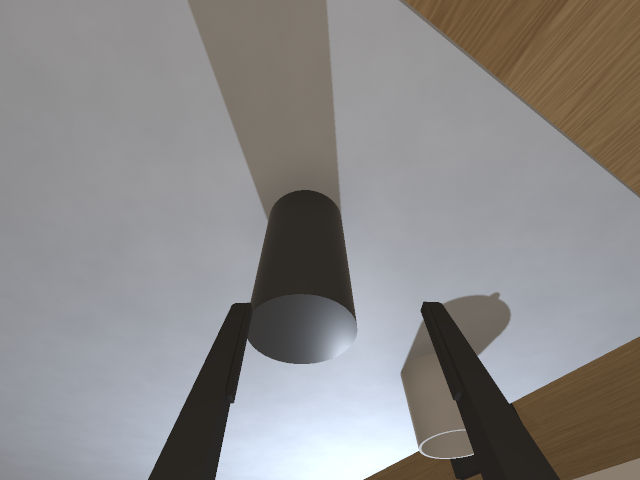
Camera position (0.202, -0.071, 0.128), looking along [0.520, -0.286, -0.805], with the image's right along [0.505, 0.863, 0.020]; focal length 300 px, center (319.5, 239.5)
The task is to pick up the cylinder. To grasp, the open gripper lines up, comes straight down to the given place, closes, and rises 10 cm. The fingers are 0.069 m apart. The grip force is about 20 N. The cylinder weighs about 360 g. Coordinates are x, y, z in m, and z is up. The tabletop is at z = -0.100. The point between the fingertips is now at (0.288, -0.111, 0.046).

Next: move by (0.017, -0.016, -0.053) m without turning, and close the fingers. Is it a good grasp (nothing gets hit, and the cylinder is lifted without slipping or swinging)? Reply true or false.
false

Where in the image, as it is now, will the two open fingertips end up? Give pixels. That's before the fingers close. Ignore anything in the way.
(263, 264) and (379, 263)

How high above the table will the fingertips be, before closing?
0.093 m

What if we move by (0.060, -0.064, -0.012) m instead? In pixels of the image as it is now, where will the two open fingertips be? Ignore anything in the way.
(233, 386) and (347, 384)

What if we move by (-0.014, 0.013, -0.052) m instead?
(271, 202) and (406, 203)

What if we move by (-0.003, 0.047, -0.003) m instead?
(351, 249) and (539, 249)

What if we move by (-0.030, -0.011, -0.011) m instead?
(186, 251) and (361, 251)

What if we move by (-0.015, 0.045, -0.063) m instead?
(325, 162) and (460, 162)

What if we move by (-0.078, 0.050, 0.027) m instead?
(168, 29) and (619, 36)

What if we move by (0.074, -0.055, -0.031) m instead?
(263, 363) and (366, 362)

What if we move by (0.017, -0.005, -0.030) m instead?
(273, 285) and (405, 285)
